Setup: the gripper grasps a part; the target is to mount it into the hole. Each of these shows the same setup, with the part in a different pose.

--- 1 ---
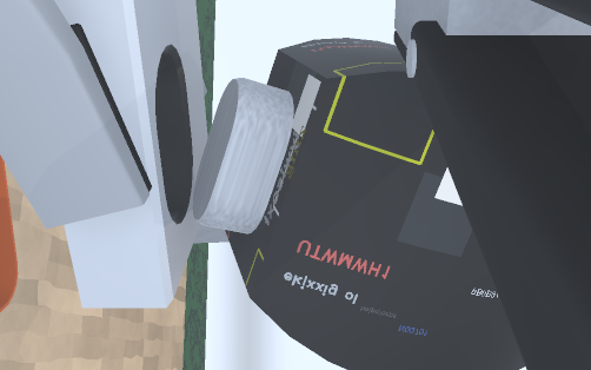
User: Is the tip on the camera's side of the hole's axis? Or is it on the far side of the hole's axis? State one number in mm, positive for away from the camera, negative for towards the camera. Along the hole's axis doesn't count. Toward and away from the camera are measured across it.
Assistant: -0.8

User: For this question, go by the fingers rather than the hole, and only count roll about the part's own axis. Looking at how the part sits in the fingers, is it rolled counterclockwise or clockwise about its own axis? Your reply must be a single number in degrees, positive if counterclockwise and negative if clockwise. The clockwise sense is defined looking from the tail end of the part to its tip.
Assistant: -5

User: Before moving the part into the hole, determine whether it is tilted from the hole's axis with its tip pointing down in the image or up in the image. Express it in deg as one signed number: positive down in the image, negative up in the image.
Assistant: -14

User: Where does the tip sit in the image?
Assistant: (214, 149)

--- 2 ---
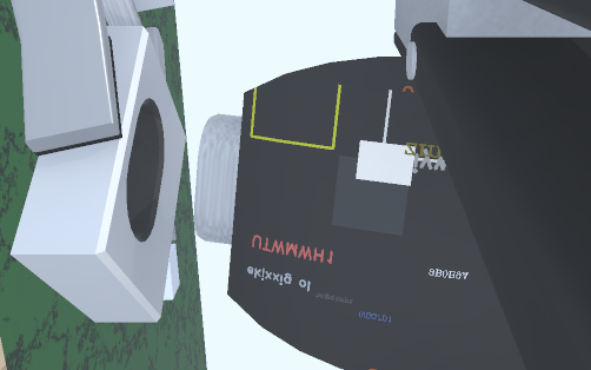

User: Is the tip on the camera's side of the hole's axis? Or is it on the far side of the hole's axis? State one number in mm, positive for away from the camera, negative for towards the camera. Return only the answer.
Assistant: -1.6

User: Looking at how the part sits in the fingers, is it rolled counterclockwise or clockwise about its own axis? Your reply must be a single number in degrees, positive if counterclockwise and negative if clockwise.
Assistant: -17

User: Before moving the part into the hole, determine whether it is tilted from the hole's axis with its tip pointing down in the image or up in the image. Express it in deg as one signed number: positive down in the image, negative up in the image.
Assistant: -7

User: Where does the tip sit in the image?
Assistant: (207, 177)

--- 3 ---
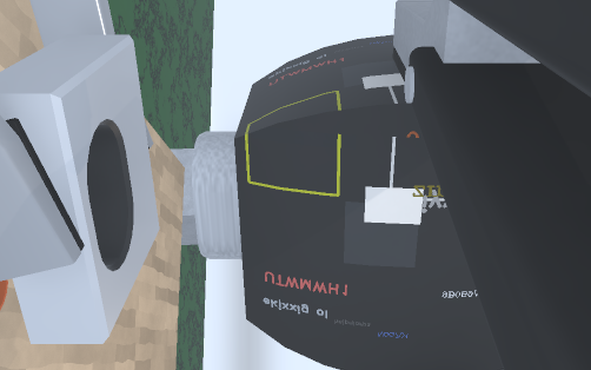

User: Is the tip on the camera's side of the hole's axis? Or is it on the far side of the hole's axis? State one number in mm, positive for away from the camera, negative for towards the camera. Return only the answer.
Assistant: 0.0

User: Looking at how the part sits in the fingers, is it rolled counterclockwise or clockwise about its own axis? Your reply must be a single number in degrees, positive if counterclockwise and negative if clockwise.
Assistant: 0

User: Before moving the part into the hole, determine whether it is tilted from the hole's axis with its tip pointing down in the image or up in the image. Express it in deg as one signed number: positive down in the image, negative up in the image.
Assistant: 0

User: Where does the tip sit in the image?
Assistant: (202, 196)

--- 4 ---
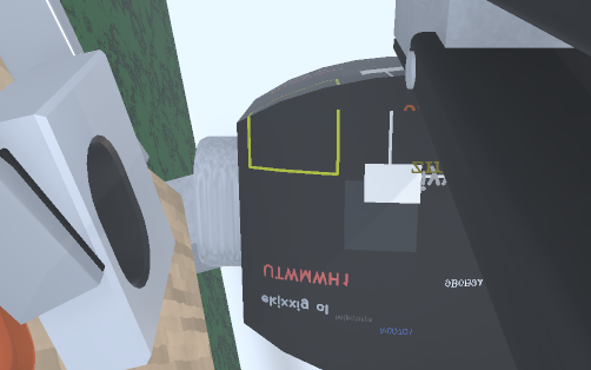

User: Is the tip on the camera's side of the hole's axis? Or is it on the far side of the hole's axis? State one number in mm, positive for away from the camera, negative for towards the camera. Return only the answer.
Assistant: 5.0

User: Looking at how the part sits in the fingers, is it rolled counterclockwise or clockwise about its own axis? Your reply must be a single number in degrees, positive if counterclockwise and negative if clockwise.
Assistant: -11

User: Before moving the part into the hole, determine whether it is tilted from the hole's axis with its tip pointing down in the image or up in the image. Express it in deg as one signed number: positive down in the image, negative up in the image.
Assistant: -13

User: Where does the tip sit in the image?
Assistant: (203, 201)

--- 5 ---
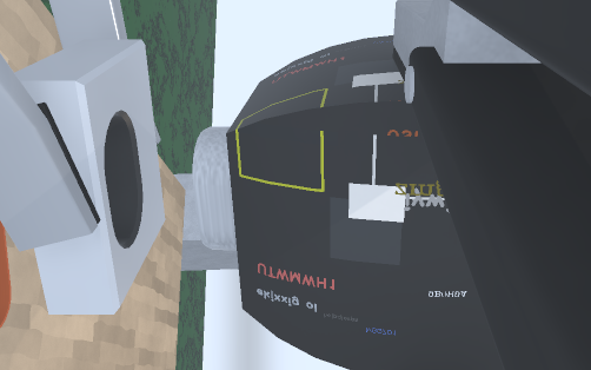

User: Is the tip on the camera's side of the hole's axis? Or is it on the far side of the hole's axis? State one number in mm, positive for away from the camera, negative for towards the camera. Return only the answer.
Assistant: -8.1

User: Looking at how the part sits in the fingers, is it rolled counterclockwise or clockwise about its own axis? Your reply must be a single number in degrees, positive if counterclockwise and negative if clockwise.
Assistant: 0

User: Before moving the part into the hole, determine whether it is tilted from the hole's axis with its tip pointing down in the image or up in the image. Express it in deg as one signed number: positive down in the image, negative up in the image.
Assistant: -2

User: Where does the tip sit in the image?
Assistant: (207, 188)

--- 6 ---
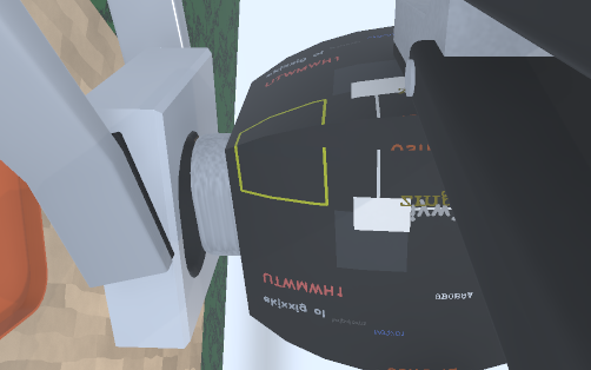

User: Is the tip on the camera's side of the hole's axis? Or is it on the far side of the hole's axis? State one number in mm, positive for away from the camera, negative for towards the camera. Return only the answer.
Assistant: -0.9

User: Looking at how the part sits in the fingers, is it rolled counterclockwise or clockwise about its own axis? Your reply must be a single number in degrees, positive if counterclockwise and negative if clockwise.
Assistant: 5

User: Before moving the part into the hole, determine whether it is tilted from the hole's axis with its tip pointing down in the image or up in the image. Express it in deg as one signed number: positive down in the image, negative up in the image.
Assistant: 2

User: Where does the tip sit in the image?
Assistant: (205, 195)

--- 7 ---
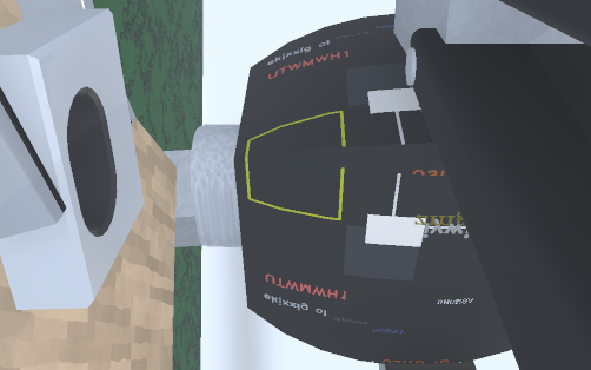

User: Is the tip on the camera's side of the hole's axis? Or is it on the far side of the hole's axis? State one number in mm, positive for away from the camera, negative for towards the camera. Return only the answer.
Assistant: -3.8

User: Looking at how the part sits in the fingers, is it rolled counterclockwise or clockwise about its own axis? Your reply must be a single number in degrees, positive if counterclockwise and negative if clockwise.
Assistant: 13

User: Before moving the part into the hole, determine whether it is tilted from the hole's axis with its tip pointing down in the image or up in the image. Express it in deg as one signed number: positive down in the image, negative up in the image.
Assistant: -2

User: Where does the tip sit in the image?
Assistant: (201, 187)

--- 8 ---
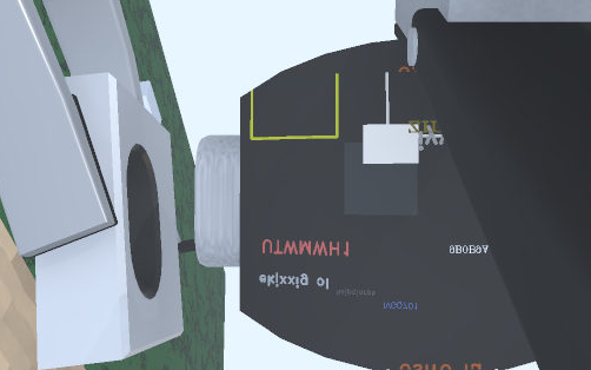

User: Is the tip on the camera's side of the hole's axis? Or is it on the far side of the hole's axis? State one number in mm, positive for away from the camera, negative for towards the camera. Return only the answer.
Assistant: -0.8

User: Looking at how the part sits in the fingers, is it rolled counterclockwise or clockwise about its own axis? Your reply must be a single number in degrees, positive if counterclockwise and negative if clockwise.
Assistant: -27

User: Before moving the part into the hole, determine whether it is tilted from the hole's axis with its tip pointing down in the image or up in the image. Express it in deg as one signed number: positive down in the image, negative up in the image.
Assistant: -7

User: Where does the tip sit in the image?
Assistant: (203, 200)
